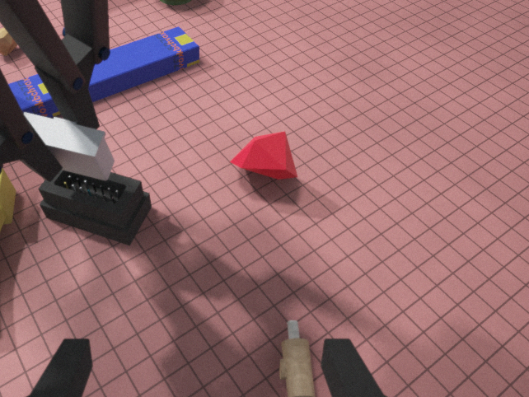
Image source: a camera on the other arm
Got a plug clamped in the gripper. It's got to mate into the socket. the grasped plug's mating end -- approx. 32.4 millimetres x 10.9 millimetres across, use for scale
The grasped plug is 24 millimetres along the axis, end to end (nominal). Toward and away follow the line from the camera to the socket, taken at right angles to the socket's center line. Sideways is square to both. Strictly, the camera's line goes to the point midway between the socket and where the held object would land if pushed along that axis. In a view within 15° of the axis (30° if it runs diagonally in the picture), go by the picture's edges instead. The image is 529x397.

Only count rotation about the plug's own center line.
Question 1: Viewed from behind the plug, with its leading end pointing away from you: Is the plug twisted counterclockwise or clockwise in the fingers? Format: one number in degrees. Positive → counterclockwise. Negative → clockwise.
19

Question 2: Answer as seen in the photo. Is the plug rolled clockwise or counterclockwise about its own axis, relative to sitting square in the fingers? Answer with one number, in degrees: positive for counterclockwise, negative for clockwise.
19

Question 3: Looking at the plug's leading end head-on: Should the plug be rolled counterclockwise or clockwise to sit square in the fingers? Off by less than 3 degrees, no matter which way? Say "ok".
Counterclockwise

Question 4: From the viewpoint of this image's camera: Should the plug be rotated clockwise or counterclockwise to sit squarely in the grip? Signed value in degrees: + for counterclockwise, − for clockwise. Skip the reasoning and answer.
-19
